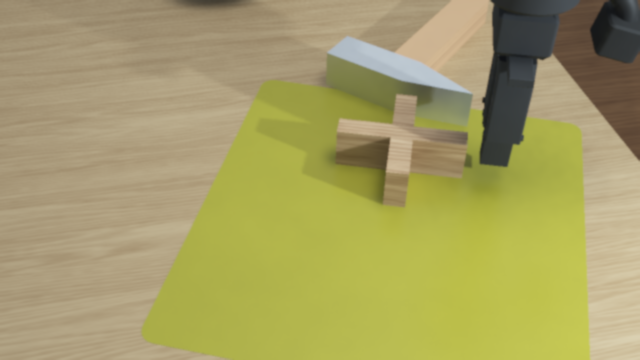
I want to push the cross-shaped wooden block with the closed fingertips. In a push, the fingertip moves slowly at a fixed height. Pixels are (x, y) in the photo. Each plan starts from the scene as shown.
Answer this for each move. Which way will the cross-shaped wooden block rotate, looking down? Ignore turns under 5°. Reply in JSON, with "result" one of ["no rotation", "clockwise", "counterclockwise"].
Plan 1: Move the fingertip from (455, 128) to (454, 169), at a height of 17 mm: {"result": "clockwise"}
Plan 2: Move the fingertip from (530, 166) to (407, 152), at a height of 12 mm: {"result": "no rotation"}
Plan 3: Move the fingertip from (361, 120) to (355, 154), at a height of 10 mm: {"result": "counterclockwise"}
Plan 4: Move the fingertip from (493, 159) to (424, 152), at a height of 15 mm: {"result": "no rotation"}
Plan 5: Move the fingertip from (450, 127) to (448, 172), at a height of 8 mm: {"result": "clockwise"}
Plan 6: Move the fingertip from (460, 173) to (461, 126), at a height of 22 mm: {"result": "counterclockwise"}
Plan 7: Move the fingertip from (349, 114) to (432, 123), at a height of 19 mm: {"result": "clockwise"}
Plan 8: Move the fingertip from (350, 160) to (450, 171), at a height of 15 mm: {"result": "counterclockwise"}
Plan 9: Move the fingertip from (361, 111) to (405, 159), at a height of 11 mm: {"result": "no rotation"}
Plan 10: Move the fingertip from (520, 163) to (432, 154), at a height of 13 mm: {"result": "no rotation"}
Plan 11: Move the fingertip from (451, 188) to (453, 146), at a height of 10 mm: {"result": "counterclockwise"}
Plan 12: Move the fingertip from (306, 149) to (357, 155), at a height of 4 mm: {"result": "no rotation"}
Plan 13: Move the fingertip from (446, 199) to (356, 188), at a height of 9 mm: {"result": "clockwise"}
